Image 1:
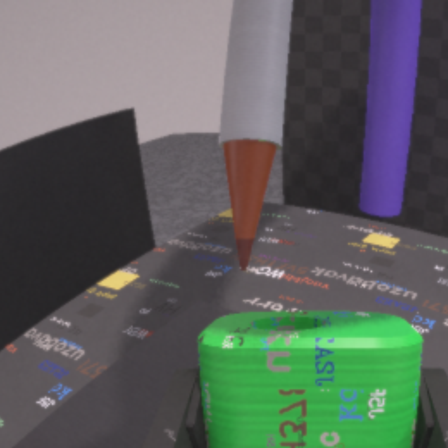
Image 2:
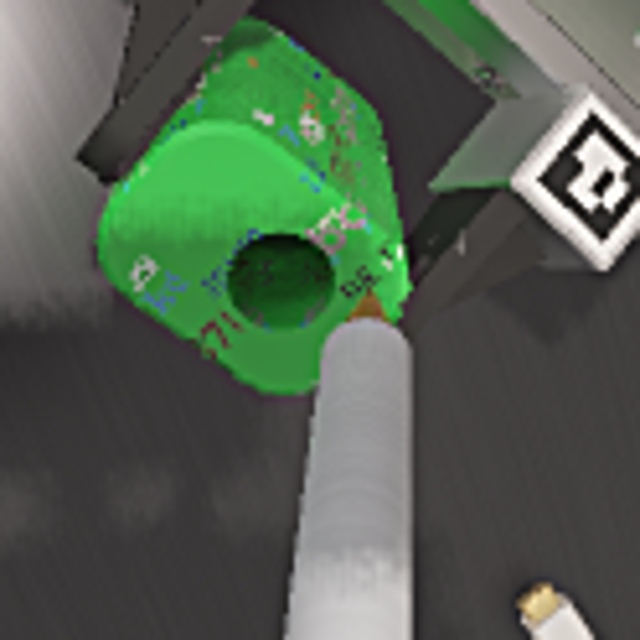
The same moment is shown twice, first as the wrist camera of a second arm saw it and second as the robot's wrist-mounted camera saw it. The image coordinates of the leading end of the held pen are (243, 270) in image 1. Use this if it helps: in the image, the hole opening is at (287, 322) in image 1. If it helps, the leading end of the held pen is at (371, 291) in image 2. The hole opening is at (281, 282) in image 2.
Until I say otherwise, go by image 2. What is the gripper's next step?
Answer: Swing the held pen's back end 4° right, pivoting on its leading end. Move the held pen 9.7 mm left and 2.2 mm to the far side. Then push it straight in.

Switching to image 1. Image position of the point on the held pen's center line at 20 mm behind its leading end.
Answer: (251, 128)

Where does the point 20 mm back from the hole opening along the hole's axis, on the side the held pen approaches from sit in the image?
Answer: (286, 194)

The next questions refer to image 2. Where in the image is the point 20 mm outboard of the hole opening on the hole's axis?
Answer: (278, 356)

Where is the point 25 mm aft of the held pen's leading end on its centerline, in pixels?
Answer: (364, 394)

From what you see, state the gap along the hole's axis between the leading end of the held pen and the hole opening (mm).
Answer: 8.9 mm

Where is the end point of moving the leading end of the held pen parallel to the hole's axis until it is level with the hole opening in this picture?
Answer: (367, 261)

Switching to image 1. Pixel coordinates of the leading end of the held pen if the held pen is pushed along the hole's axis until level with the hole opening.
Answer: (245, 334)
